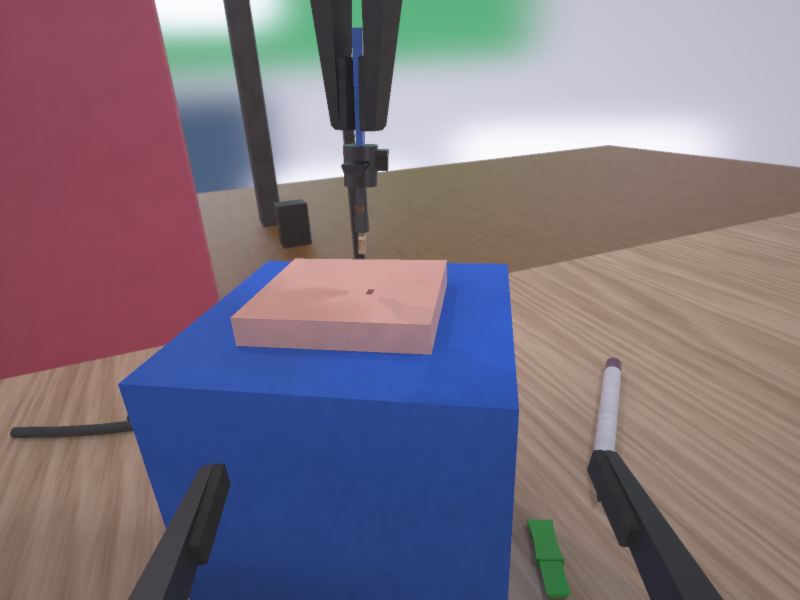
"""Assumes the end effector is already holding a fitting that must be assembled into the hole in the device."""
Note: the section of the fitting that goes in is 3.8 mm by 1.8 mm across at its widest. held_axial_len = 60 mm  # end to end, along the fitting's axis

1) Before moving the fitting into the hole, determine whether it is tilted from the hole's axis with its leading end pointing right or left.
left
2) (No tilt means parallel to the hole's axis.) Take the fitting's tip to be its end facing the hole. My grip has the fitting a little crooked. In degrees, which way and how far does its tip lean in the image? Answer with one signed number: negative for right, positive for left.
4°
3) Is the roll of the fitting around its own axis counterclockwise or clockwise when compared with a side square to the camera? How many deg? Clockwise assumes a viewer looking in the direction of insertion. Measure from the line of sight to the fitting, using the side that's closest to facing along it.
Can't tell exactly from this view: somewhere between 18° clockwise and 20° counterclockwise. A closer look or another angle would help.
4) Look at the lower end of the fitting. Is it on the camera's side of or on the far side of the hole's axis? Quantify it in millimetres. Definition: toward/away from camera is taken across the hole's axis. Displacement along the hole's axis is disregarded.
far side, 0.2 mm
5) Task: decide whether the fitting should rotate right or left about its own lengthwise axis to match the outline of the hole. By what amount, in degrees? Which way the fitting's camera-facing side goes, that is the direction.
Unclear from this view: somewhere between 20° left and 18° right. A closer look or another angle would help.
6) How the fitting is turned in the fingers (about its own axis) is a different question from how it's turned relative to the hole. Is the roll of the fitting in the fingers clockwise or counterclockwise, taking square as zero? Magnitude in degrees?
Hard to tell from this view: probably between 10° clockwise and 28° counterclockwise. I'd look again from closer, or from another side.
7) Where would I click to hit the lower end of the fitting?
(362, 252)
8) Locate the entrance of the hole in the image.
(370, 291)
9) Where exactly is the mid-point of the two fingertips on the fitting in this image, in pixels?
(358, 130)
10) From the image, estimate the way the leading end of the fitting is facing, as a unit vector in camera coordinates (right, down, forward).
[-0.01, 0.93, 0.37]
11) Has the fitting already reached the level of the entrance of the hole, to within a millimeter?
no
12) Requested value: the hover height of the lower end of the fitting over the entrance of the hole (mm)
13.1 mm
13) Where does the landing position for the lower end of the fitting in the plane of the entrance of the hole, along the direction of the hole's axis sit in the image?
(365, 291)
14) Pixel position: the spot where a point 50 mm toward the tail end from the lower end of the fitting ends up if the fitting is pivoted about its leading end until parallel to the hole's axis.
(347, 73)
